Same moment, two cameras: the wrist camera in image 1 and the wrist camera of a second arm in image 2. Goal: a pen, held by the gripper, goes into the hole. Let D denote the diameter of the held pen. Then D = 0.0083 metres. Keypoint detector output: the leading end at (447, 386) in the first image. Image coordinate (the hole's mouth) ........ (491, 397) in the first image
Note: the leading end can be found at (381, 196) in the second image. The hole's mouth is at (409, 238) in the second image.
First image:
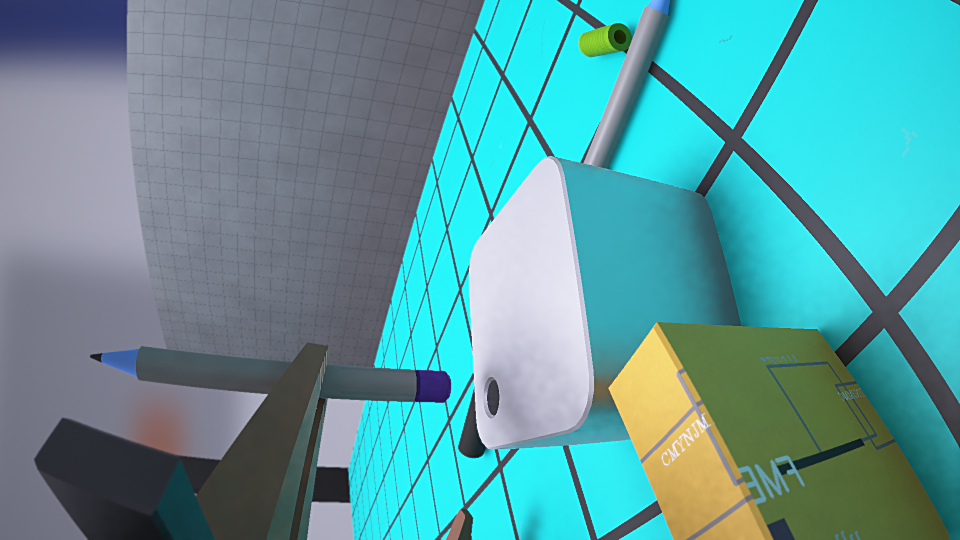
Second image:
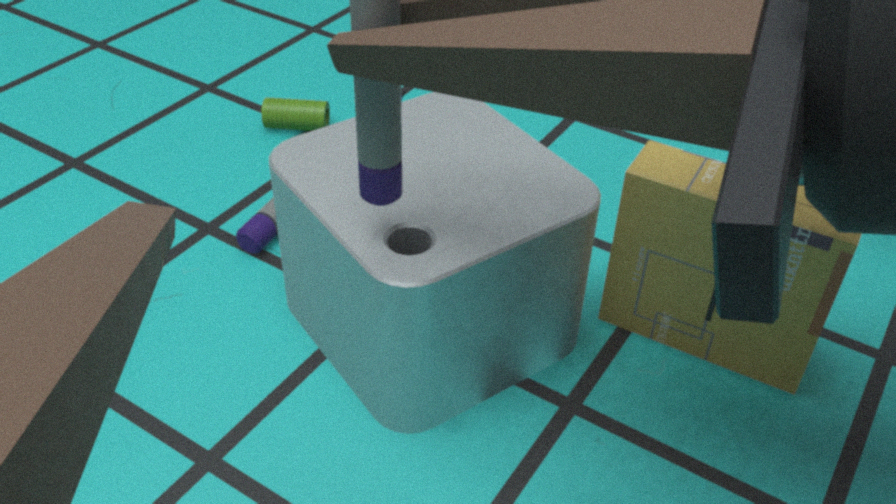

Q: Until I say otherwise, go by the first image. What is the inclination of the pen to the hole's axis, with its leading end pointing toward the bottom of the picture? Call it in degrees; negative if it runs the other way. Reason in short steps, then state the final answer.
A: Leading end at (447, 386)
50 mm back along its center line: (247, 375)
If it were straight, that would be at (247, 375)
The difference has a component of 0.0 px toward the top of the picture
At about 4.19 px/mm, that's 0.0 / 4.19 = 0.0 mm
Its tail end leans asin(0.0 / 50) = 0° that way
So: 0
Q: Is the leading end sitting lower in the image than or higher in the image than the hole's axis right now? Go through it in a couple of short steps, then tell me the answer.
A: Leading end at (447, 386), hole at (491, 397)
Gap along the axis ≈ 10.0 mm
Pushed straight in, it lands at (484, 387)
Its miss has a component of 10.0 px toward the top of the picture
Scale that way ≈ 3.84 px/mm
Offset = 10.0 / 3.84 = 2.6 mm
So: Higher
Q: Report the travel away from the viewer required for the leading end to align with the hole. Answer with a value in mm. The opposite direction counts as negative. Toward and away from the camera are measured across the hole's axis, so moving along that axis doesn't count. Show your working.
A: The first image: leading end at (447, 386), hole at (491, 397)
The second image: leading end at (381, 196), hole at (409, 238)
Let g be the gap along the axis, d the offset away from the first image's camera, and s the offset downward in the first image
s ≈ -2.6 mm
In the first image it looks 11.1 mm out along the axis: 0.92 g + 0.38 d = 11.1
In the second image it looks -5.5 mm across the axis (right is positive): -0.93 d + 0.37 s = -5.5
Solving: g = 10.0 mm, d = 4.9 mm
So: -4.9
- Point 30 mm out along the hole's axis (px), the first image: (372, 394)
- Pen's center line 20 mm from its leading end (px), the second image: (378, 105)
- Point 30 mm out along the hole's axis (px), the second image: (408, 107)
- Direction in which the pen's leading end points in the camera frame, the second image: [-0.02, 0.77, 0.64]
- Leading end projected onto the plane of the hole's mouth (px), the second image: (382, 236)
